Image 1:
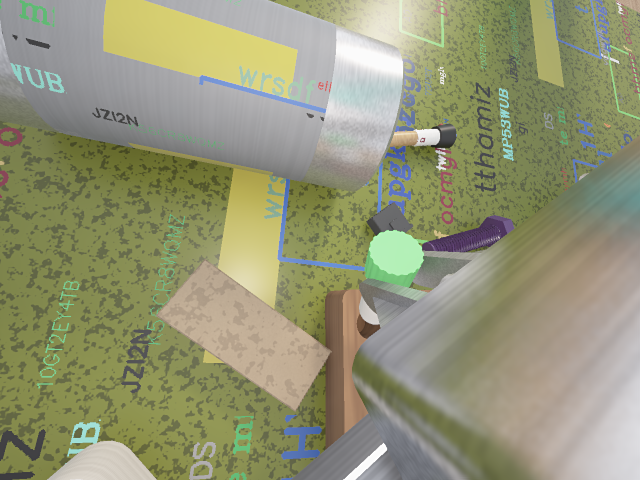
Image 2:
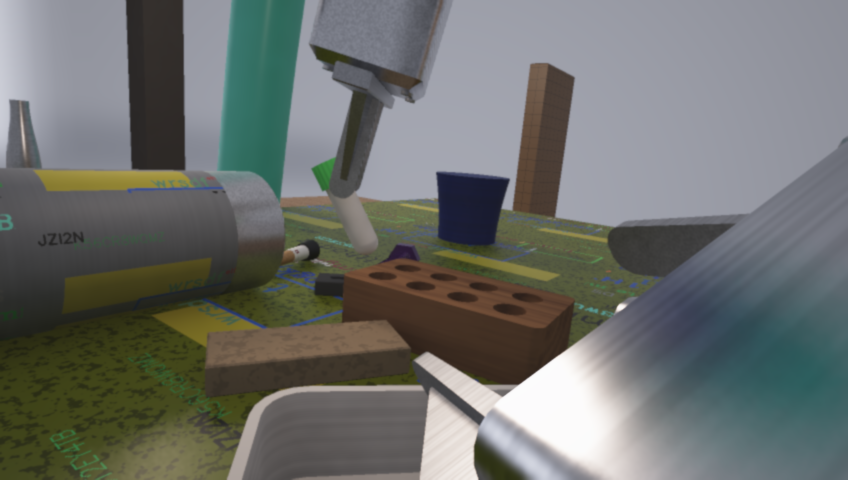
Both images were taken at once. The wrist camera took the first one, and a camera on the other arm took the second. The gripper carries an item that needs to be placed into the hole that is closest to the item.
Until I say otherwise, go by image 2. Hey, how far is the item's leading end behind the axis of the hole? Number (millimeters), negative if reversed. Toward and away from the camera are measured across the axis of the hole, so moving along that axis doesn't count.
-0.7

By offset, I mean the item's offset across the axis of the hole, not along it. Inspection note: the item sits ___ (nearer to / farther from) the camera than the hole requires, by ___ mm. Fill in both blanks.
Nearer to, 0.7 mm

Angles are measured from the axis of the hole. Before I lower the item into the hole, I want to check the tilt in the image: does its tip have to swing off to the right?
No

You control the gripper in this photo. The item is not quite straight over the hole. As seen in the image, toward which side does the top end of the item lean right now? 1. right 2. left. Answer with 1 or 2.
2
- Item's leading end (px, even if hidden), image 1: (372, 314)
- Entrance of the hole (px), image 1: (370, 323)
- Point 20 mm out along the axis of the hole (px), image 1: (394, 328)
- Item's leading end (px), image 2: (370, 253)
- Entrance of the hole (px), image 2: (382, 275)
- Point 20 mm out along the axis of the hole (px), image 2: (385, 234)
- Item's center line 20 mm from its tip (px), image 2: (351, 214)
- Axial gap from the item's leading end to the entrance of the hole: 10.6 mm
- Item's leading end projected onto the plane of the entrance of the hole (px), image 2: (369, 275)
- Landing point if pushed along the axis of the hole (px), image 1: (361, 312)
